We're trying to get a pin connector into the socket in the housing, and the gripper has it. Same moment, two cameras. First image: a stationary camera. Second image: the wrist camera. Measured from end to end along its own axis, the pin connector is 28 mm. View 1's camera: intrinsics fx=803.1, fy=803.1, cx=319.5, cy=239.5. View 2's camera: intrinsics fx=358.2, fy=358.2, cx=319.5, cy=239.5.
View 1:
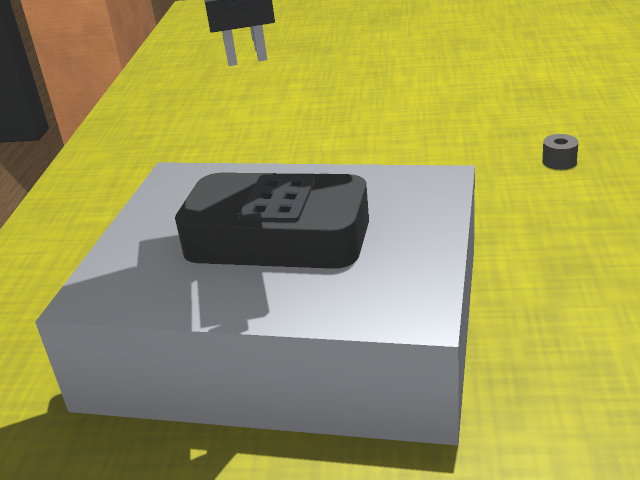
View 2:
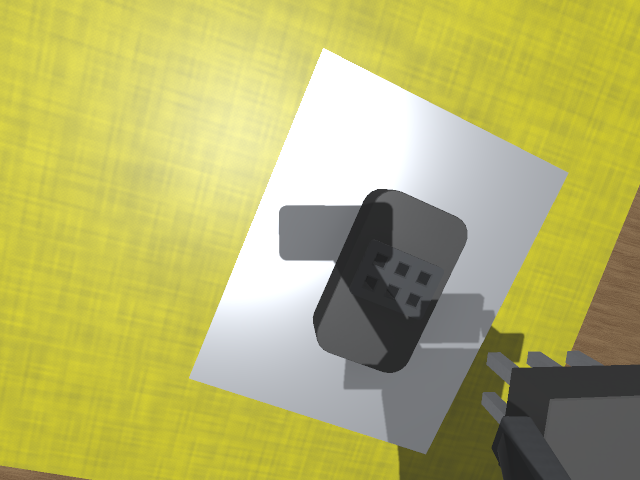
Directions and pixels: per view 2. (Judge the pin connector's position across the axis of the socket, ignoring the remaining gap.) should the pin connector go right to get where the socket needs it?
no
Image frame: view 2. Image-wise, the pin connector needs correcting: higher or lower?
Higher
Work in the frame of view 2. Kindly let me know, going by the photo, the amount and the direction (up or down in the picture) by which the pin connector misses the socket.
Down, 6.2 mm
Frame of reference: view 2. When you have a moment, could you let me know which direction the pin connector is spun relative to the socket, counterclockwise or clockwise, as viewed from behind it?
Counterclockwise
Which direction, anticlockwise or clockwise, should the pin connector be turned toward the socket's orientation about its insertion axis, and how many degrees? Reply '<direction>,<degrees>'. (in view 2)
clockwise,21
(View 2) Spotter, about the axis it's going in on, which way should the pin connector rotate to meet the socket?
Clockwise
